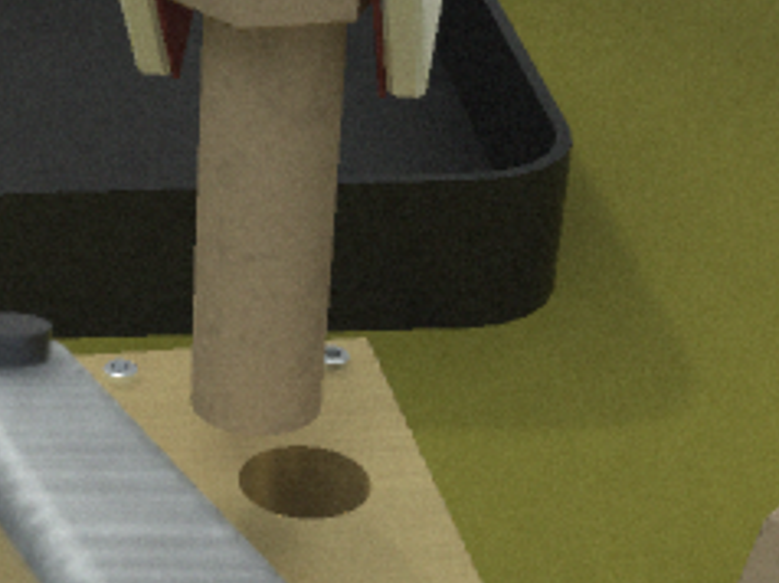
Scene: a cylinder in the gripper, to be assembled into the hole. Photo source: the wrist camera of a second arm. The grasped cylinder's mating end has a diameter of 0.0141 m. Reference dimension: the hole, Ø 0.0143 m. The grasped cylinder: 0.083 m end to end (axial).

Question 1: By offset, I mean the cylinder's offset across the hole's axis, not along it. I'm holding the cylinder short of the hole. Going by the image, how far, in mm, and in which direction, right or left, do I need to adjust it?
5.7 mm, right
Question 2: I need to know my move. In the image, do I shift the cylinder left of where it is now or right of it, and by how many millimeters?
Right of it, 5.7 mm
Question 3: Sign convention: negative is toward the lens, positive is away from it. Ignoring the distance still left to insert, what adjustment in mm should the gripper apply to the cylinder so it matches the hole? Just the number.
-1.9
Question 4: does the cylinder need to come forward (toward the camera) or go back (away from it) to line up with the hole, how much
forward, 1.9 mm
